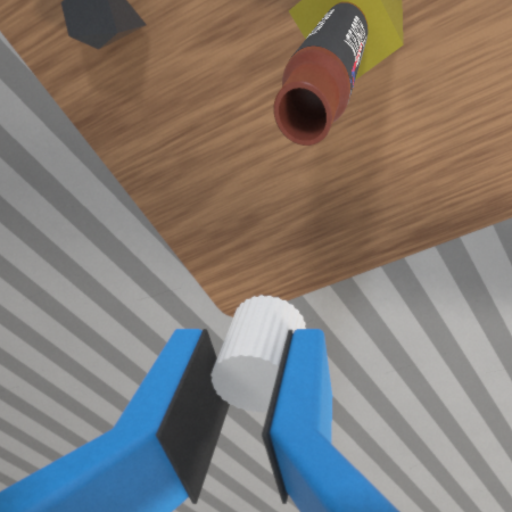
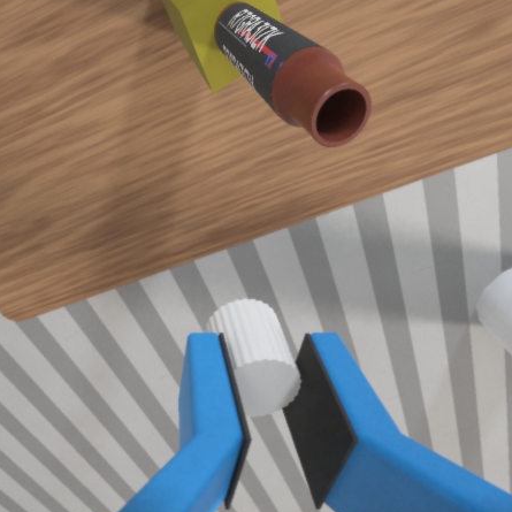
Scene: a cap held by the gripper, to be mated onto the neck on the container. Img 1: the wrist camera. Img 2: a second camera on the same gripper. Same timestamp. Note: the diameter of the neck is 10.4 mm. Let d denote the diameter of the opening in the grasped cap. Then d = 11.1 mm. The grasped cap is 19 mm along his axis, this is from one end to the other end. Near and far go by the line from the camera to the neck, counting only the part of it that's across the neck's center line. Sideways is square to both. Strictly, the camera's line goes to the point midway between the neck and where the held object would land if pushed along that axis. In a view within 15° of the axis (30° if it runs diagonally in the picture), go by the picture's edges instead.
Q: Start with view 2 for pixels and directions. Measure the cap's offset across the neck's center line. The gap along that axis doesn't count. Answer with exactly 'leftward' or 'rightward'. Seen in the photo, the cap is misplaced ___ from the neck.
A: leftward

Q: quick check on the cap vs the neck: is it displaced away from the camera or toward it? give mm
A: away from the camera, 24.8 mm

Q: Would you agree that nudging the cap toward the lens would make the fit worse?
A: No

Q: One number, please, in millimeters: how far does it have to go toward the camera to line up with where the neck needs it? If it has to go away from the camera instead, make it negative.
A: +24.8 mm
